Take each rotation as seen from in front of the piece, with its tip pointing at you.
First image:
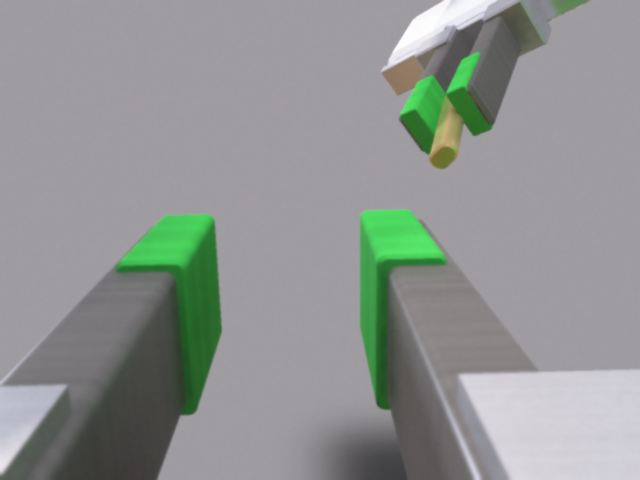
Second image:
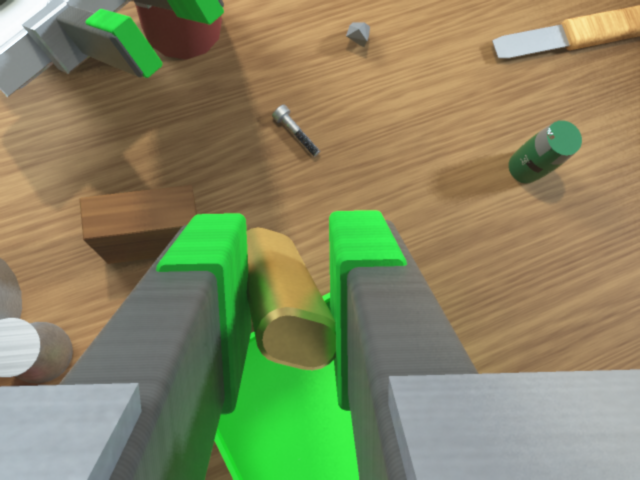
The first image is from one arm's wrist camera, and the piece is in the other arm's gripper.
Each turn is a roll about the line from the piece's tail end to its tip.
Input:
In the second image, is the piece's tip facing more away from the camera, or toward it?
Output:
away

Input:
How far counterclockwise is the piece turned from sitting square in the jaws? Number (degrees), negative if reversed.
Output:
21
